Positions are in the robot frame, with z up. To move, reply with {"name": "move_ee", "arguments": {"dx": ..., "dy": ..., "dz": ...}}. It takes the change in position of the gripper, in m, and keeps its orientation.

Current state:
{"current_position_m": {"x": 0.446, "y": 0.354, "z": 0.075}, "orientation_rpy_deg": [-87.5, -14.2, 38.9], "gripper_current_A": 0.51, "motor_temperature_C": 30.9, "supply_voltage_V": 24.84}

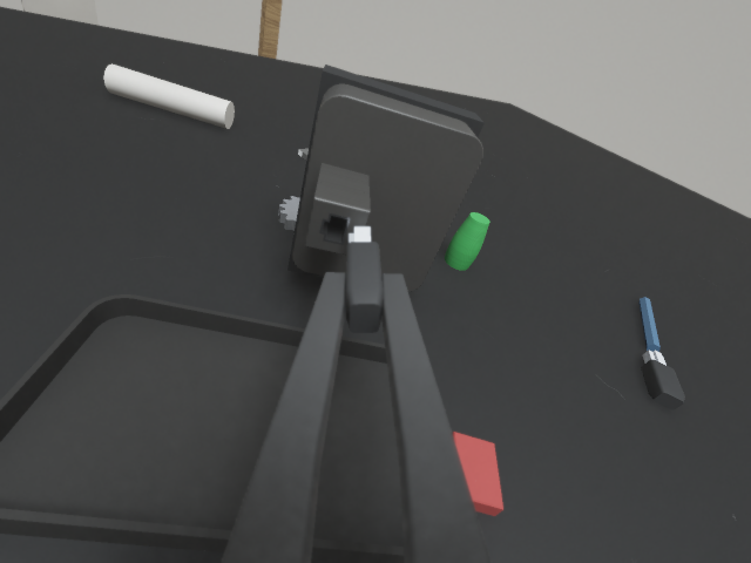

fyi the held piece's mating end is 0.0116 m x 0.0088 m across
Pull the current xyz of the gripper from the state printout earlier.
{"x": 0.446, "y": 0.354, "z": 0.075}
